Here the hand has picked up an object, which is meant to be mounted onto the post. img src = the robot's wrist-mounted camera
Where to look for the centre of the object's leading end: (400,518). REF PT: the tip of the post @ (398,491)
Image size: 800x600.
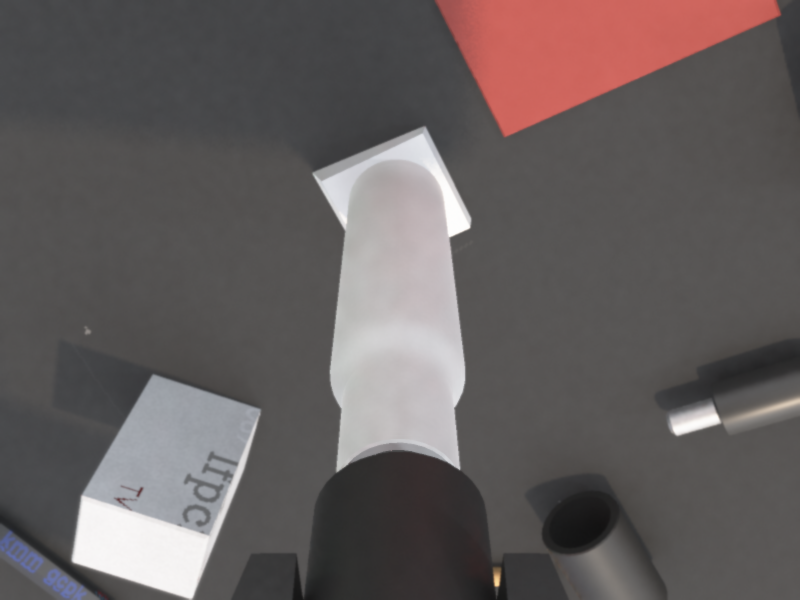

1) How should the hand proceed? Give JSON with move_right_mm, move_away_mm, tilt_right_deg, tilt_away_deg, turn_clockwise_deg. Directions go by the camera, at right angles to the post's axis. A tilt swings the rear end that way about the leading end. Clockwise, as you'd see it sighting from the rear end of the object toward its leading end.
{"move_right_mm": -0.2, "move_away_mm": -0.2, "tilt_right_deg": 0, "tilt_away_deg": 0, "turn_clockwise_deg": 0}

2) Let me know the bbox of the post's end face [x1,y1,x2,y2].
[335, 440, 461, 538]

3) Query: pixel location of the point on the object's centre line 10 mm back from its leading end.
(400,586)

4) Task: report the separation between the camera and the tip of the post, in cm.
11.0 cm

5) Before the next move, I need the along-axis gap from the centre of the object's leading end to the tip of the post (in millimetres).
4.3 mm

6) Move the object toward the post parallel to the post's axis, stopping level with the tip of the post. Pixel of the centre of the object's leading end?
(399,492)

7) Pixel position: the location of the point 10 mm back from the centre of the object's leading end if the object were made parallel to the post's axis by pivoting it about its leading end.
(400,586)

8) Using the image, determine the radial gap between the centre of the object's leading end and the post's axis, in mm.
0.2 mm
